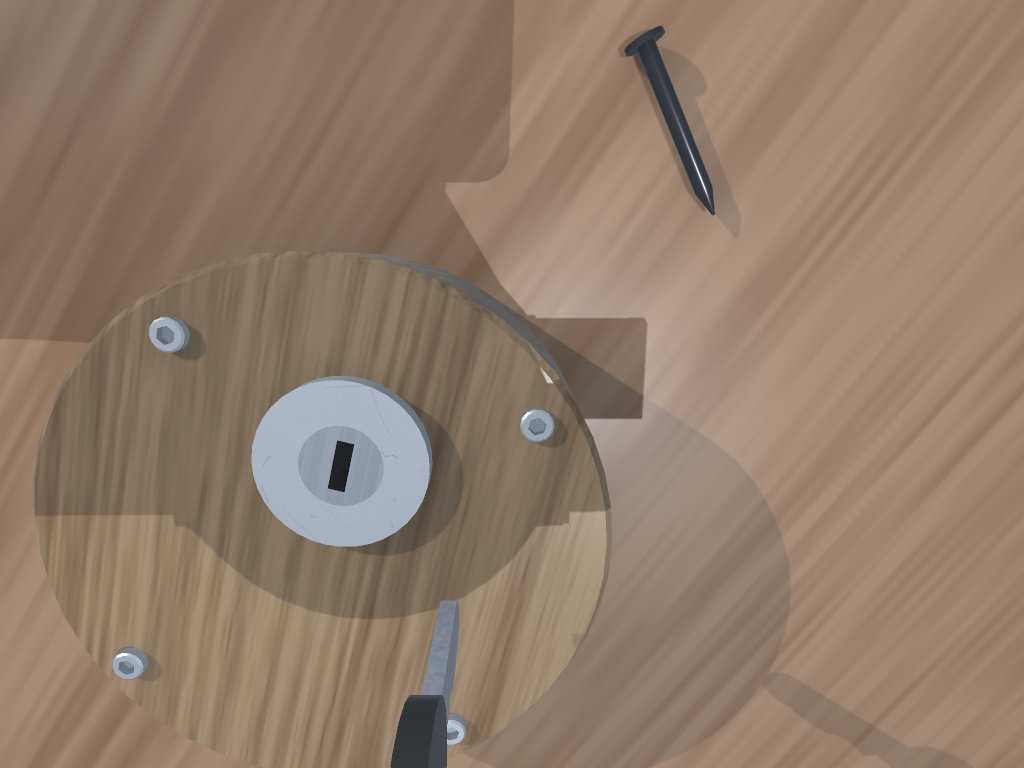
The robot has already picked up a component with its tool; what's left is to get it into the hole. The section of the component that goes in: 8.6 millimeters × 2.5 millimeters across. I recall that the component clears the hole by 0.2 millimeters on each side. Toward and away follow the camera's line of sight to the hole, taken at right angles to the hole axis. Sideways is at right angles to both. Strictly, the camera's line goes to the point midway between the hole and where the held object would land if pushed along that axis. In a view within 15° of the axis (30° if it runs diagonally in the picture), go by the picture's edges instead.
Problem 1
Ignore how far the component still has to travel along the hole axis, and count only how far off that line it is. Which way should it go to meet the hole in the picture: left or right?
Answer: Left
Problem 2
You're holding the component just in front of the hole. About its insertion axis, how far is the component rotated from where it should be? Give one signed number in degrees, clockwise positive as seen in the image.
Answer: -15°
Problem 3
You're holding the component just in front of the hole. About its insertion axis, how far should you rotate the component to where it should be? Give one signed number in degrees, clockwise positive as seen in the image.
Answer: +15°
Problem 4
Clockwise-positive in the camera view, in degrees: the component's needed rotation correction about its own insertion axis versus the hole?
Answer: 15°
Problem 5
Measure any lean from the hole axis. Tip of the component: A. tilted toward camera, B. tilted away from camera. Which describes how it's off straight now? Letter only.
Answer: B
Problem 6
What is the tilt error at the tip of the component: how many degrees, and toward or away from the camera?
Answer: 2° away from the camera
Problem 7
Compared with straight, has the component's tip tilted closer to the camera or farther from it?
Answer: Farther from the camera.
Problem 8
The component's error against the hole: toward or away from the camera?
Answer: Away
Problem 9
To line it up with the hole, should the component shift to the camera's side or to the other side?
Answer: the camera's side
